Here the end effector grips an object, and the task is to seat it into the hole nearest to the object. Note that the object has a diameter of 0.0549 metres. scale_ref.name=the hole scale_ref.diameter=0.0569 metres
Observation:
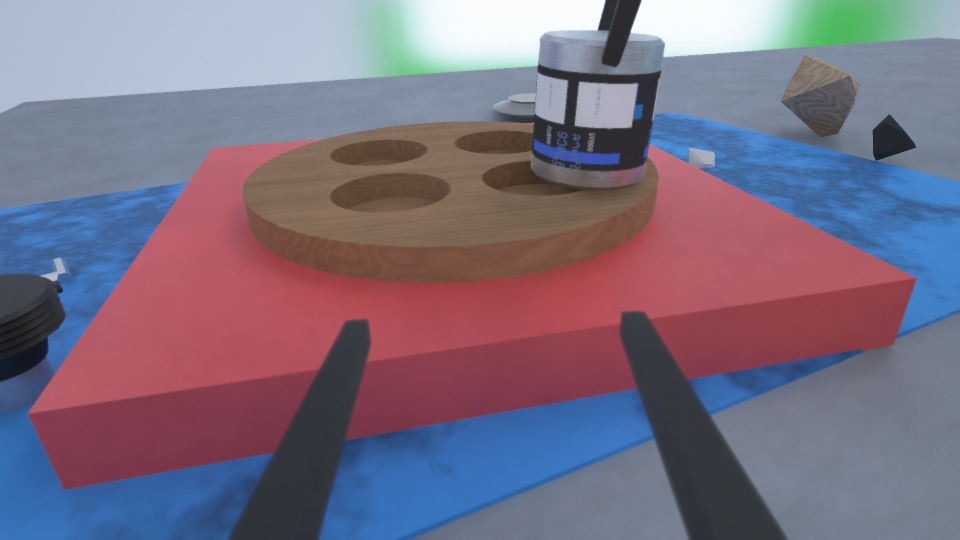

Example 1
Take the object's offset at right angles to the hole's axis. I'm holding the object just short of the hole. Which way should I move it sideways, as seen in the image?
Left.
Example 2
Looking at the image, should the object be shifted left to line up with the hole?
Yes
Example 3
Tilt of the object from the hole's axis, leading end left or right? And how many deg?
3 degrees left
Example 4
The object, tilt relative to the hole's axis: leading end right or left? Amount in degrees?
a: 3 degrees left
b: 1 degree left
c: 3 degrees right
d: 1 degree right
a
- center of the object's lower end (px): (586, 173)
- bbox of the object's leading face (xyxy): [535, 158, 639, 190]
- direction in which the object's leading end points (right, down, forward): [-0.03, 0.89, 0.45]
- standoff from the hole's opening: 2.3 mm
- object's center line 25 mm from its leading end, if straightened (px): (589, 122)
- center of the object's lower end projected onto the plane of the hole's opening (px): (586, 177)
